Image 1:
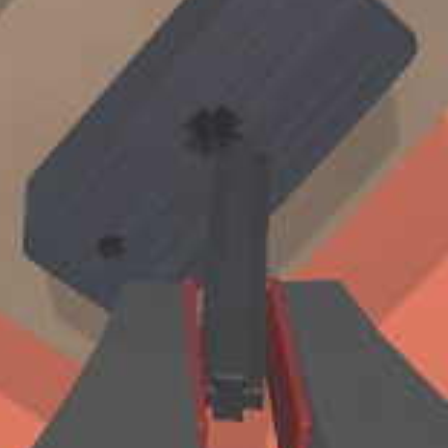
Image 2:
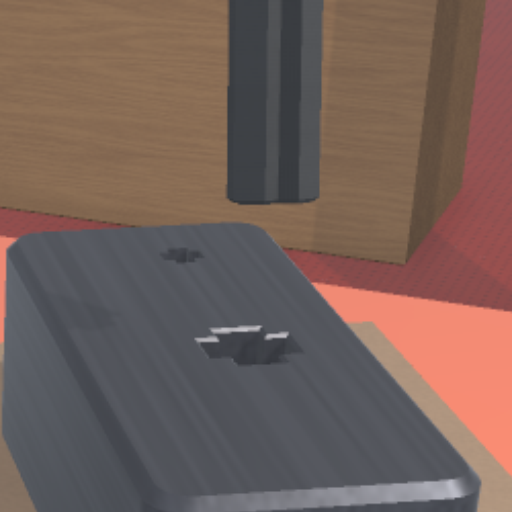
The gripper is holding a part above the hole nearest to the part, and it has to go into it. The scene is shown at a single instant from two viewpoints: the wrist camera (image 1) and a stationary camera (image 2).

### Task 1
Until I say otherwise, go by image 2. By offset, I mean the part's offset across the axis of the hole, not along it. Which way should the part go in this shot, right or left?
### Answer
It should go left.

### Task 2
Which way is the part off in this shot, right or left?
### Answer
It's off to the right.

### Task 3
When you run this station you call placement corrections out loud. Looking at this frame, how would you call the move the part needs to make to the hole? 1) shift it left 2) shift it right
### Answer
1

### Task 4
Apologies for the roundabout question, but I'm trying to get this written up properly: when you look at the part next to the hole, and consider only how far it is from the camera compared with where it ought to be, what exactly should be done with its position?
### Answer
Move it farther from the camera

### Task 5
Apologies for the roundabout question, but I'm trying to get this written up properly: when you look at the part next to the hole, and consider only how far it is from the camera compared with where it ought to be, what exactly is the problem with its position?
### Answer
It's too close to the camera

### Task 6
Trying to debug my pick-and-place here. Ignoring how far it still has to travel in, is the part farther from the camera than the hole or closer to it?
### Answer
Closer

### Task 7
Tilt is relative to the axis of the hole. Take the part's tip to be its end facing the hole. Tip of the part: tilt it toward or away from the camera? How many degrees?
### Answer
Away, 14.3°

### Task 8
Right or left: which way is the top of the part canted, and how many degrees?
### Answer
Left, 4.1 degrees
